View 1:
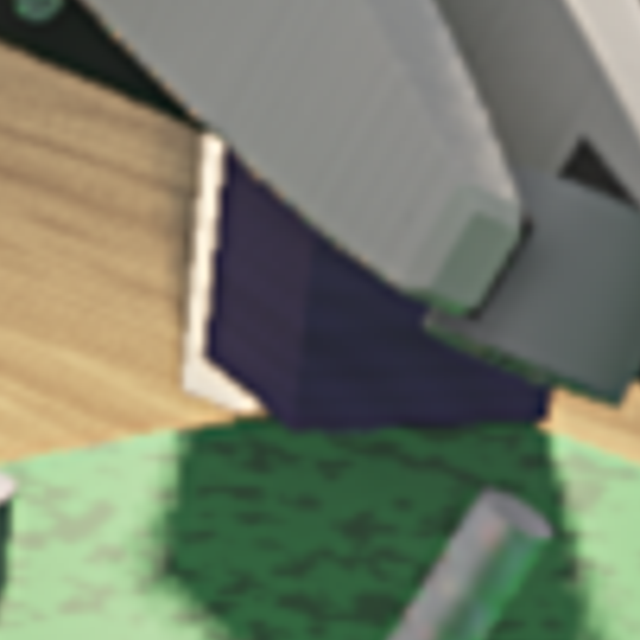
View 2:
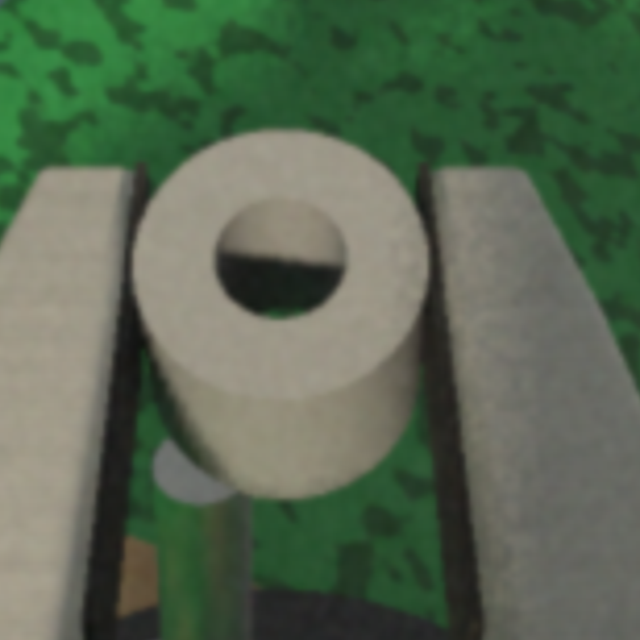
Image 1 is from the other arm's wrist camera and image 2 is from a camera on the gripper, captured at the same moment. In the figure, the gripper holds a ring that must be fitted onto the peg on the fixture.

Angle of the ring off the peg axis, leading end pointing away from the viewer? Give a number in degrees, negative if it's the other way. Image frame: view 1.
-18
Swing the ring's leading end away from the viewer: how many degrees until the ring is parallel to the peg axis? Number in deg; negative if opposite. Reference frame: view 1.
18
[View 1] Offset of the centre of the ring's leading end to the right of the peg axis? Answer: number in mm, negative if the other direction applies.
-6
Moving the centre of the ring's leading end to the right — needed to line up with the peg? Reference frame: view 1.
yes
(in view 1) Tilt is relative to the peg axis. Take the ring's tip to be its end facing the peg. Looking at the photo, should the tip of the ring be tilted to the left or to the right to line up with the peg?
To the left.
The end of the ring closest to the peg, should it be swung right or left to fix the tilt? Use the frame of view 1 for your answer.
It should be swung left.
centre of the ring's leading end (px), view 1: [522, 369]
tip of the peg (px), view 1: [516, 513]
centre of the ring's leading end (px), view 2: [285, 365]
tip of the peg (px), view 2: [201, 464]
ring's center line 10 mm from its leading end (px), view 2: [281, 287]
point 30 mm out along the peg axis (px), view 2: [191, 87]
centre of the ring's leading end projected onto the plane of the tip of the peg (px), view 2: [285, 487]
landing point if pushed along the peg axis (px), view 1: [453, 479]
